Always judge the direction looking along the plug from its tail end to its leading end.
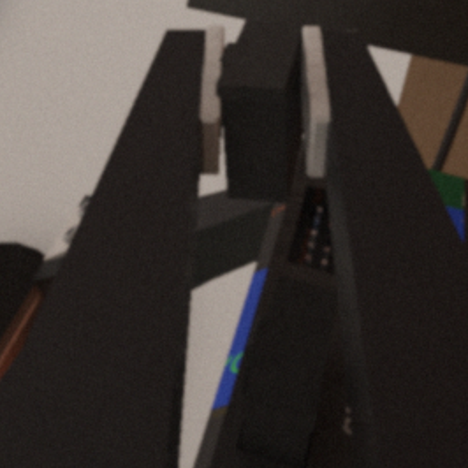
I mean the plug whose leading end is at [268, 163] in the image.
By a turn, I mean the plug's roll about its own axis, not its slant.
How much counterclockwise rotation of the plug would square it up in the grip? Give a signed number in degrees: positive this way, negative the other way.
11
